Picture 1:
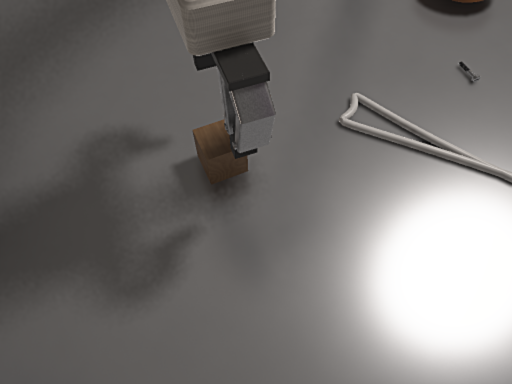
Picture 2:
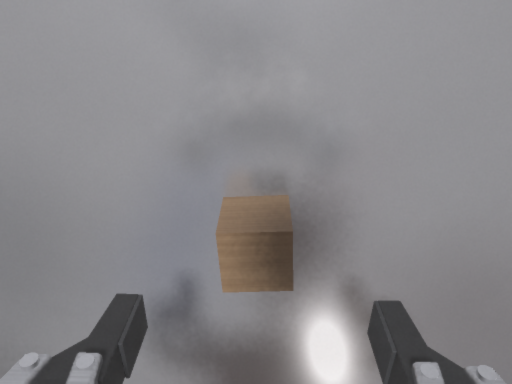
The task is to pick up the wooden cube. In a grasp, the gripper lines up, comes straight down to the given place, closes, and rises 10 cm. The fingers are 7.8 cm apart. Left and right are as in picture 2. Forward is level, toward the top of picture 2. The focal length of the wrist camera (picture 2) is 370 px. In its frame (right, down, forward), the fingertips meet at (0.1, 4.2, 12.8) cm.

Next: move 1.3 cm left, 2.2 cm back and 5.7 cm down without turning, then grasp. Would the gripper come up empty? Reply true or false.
false

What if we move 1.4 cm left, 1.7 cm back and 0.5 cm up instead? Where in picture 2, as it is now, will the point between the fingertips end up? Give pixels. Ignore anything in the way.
(217, 359)

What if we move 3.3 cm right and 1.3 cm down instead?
(344, 288)
